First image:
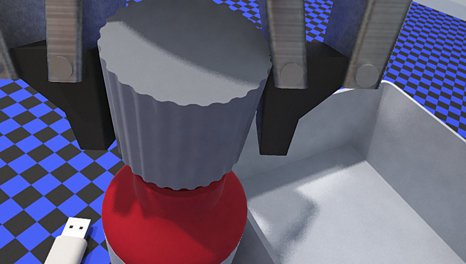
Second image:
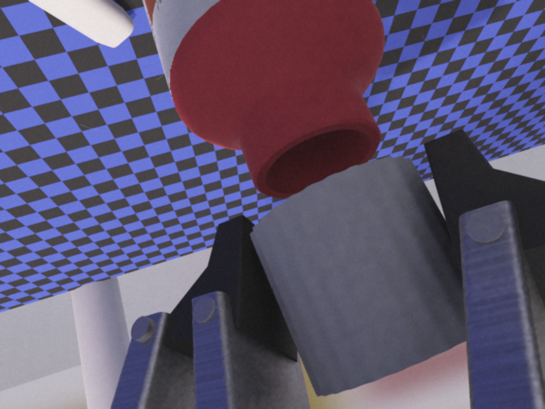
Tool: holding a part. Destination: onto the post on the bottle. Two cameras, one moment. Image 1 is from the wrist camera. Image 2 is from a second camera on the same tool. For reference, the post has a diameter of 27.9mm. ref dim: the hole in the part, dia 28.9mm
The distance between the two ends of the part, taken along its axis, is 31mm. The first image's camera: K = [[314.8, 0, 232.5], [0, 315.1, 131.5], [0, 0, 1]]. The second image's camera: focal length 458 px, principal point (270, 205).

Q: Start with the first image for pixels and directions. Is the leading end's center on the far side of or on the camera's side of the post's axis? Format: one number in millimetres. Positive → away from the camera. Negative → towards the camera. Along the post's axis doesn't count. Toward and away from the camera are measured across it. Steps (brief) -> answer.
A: The first image: leading end at (182, 133), post at (181, 158)
The second image: leading end at (331, 203), post at (318, 164)
Let g be the gap along the axis, d the offset away from the first image's camera, and s the offset to the right in the first image
s ≈ -0.5 mm
In the first image it looks 6.8 mm out along the axis: 0.64 g + 0.77 d = 6.8
In the second image it looks 8.0 mm out along the axis: 0.9 g - 0.41 d - 0.15 s = 8.0
Solving: g = 9.3 mm, d = 1.1 mm
Answer: 1.1
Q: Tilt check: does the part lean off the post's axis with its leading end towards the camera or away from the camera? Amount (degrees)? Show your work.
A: If it were straight, the part would be seen about 44° from end-on
It's seen about 37° from end-on
Its rear end leans 44 - 37 = 7° towards the camera, so its leading end points away from the camera
Answer: Away, 7°
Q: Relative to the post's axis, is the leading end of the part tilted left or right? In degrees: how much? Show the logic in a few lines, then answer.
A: Leading end at (182, 133)
30 mm back along its center line: (189, 44)
If it were straight, that would be at (190, 34)
The difference has a component of 0.0 px left
At about 4.92 px/mm, that's 0.0 / 4.92 = 0.0 mm
Its rear end leans asin(0.0 / 30) = 0° that way
Answer: 0°
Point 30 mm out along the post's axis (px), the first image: (189, 74)
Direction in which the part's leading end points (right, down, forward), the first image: [-0.17, 0.60, 0.78]
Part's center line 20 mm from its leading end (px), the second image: (377, 298)
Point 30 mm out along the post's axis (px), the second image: (378, 302)
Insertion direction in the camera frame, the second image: [-0.32, -0.86, 0.40]
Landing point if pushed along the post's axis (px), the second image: (314, 164)
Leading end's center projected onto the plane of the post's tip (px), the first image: (180, 155)
